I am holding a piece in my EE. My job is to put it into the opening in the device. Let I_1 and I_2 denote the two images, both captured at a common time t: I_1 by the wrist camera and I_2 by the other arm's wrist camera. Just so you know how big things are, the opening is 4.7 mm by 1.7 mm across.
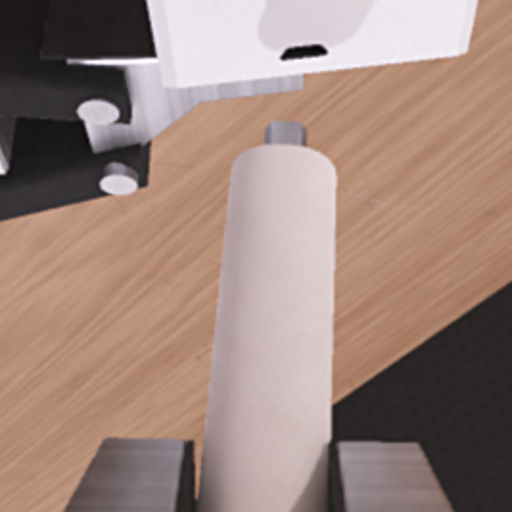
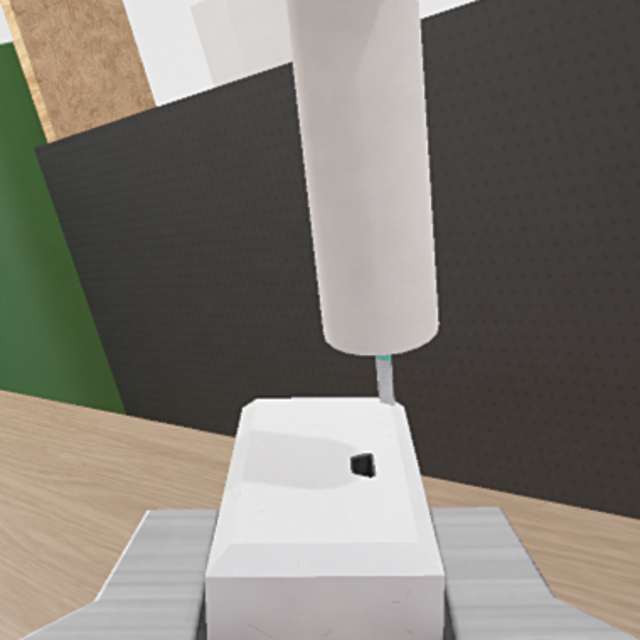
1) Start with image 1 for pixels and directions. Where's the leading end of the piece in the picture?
(286, 125)
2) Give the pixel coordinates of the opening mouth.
(304, 52)
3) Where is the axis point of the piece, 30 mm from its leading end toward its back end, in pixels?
(269, 406)
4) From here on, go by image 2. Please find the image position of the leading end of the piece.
(386, 393)
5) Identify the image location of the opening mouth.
(362, 464)
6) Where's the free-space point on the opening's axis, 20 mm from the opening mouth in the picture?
(363, 234)
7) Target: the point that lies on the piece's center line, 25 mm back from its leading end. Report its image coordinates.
(359, 85)
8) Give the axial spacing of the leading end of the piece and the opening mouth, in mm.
7.5 mm
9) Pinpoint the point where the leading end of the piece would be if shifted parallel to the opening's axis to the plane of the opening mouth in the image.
(386, 479)
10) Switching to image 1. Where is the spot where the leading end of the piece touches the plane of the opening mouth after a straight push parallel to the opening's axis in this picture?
(277, 66)
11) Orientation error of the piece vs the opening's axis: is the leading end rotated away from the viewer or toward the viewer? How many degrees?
away, 7°
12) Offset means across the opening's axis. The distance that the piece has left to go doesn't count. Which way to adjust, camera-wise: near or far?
Near.
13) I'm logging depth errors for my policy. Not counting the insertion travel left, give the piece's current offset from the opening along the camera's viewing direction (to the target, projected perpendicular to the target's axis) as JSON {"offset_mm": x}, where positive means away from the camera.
{"offset_mm": 1.5}
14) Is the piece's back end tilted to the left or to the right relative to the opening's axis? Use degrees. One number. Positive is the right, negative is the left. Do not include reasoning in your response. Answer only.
-10
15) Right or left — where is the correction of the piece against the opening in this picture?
Right
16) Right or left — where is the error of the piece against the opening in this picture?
Left
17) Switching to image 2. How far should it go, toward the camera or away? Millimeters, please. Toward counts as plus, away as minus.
-2.7 mm
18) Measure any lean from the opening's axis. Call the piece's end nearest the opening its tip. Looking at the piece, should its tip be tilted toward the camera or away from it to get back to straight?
toward
